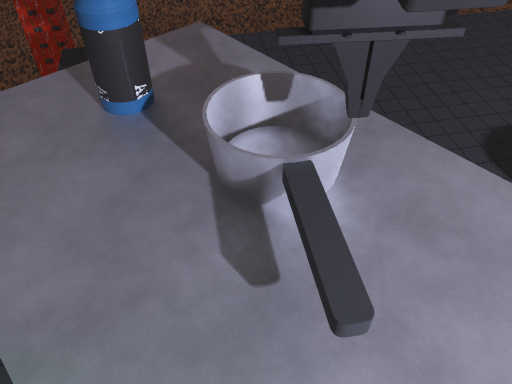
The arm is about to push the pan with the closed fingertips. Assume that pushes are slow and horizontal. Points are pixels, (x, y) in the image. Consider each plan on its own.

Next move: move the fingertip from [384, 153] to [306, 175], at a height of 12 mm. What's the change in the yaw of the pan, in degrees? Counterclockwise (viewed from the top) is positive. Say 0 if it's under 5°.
-13

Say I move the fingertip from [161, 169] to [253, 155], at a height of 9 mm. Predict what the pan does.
It slides, and turns clockwise by about 20° (seen from above).

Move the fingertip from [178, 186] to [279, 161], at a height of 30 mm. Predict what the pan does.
It slides, and turns counterclockwise by about 20° (seen from above).

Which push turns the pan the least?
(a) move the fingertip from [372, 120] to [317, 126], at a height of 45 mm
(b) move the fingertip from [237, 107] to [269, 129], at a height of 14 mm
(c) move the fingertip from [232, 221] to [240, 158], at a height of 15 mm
(a)
